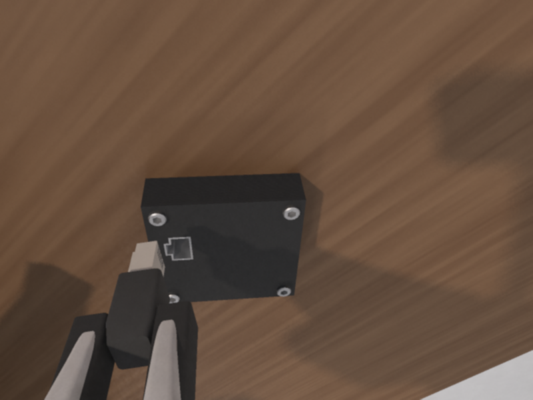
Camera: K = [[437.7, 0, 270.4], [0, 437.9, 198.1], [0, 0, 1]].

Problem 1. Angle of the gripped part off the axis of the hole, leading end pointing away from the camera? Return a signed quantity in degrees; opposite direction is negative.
+9

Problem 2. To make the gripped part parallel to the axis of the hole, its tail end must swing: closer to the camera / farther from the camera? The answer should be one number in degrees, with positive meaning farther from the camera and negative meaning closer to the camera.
+9

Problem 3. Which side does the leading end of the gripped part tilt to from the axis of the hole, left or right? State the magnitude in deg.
2° right

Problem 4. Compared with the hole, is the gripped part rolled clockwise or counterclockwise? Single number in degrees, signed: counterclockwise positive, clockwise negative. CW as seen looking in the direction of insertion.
+7

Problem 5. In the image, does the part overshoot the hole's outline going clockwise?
No.

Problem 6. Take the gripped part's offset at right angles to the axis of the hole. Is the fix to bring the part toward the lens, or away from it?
Away from the lens, 20.7 mm.

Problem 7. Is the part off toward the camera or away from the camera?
toward the camera

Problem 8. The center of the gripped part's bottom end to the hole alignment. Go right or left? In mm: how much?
10.5 mm right

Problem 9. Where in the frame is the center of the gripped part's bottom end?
[151, 255]

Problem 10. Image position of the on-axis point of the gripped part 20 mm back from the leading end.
[143, 298]

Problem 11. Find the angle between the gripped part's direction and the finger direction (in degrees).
0

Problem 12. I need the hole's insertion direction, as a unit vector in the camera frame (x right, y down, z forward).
[-0.11, -0.67, 0.74]

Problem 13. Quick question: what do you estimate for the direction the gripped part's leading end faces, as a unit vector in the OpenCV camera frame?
[-0.10, -0.55, 0.83]

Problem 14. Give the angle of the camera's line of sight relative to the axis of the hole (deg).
48

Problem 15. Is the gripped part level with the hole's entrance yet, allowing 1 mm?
no

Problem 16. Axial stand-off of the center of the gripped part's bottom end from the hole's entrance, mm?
22.0 mm

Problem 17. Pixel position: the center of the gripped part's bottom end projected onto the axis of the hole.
[178, 293]

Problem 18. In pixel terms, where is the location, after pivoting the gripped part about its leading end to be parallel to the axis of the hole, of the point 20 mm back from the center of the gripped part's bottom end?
[144, 305]

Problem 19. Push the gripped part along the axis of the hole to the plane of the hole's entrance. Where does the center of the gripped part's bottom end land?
[156, 210]

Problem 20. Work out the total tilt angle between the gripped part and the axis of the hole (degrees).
9
